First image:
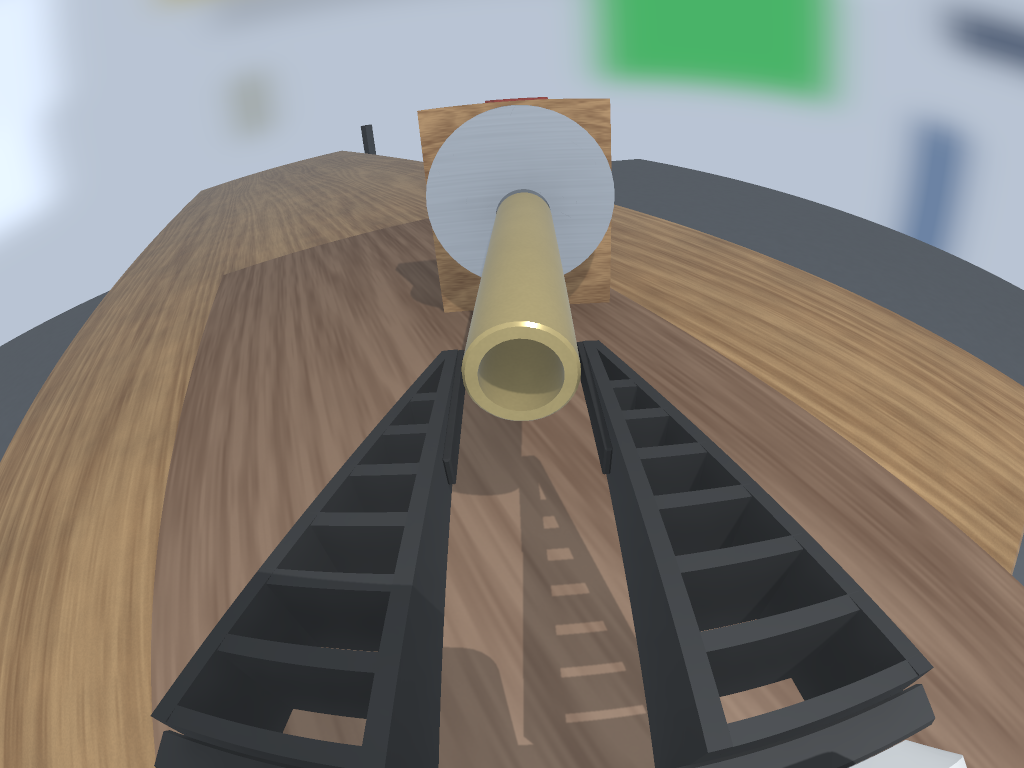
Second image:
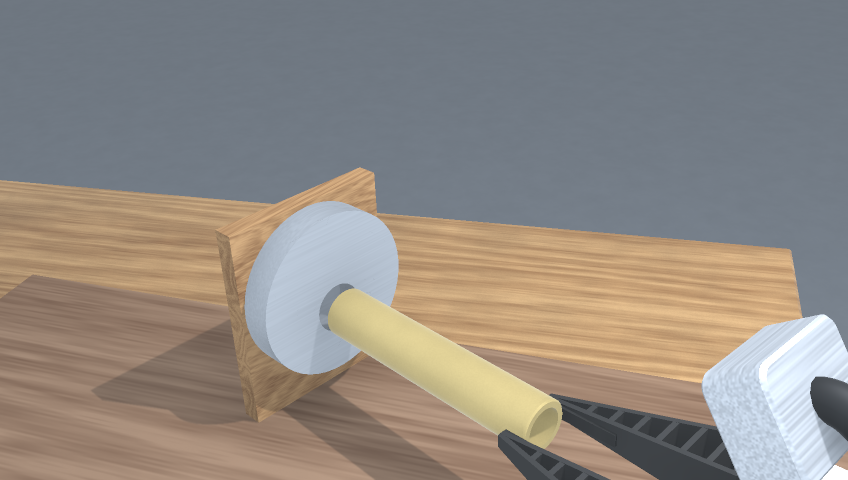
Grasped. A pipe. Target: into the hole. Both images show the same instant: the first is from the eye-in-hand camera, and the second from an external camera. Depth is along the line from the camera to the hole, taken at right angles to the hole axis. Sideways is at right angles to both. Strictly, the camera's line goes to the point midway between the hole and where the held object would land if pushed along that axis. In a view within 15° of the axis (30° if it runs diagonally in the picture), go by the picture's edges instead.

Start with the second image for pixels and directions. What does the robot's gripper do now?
It's lined up and straight, so slide it straight in.
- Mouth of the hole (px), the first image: (523, 215)
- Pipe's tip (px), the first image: (523, 219)
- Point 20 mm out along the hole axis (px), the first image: (524, 227)
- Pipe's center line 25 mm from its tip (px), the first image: (523, 235)
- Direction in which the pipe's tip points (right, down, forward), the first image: [0.03, -0.57, 0.82]
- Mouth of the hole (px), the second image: (338, 307)
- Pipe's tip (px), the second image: (347, 312)
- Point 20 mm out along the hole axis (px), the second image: (365, 321)
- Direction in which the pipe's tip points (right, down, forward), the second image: [-0.69, -0.33, 0.65]
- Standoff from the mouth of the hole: 6.8 mm
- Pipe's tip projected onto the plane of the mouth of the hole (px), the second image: (338, 307)
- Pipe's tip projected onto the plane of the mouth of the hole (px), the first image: (523, 215)
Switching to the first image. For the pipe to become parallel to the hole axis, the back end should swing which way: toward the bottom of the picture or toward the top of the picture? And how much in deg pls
0°
